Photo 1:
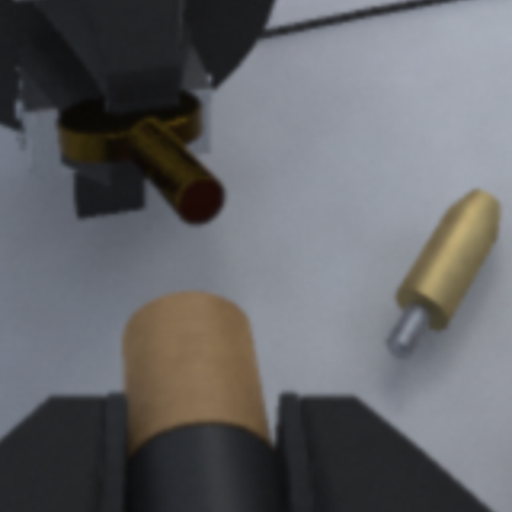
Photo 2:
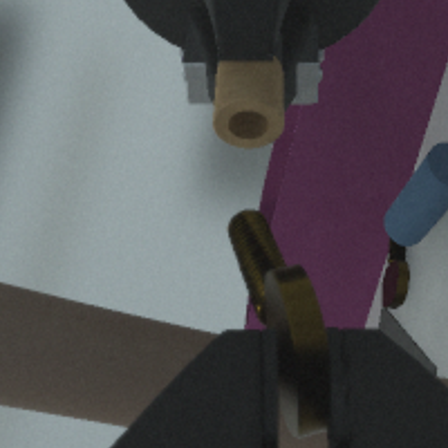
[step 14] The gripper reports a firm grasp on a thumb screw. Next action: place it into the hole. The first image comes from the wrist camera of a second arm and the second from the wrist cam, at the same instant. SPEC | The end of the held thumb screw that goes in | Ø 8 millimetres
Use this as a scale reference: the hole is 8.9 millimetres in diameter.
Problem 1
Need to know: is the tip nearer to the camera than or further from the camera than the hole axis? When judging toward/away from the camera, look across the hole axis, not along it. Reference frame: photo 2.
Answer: further
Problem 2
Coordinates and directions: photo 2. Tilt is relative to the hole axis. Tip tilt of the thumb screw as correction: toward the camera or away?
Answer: As correction, the tip should be tilted 18° toward the camera.
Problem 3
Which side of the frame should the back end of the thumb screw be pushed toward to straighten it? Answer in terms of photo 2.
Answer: Left
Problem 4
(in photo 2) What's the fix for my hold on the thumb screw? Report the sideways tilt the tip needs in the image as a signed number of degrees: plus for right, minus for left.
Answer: 15°
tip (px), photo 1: (201, 201)
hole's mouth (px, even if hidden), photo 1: (186, 334)
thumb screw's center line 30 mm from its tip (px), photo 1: (133, 126)
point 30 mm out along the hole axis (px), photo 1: (169, 168)
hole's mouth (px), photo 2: (248, 125)
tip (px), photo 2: (246, 225)
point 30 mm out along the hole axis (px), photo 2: (244, 244)
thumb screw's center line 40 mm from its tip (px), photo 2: (313, 394)
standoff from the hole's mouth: 22.9 mm
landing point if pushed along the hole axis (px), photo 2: (249, 138)
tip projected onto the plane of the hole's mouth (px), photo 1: (220, 333)
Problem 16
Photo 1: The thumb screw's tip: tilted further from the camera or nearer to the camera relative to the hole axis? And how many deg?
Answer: nearer, 14°
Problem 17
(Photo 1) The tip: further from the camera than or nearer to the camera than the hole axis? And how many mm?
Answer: further, 0.5 mm
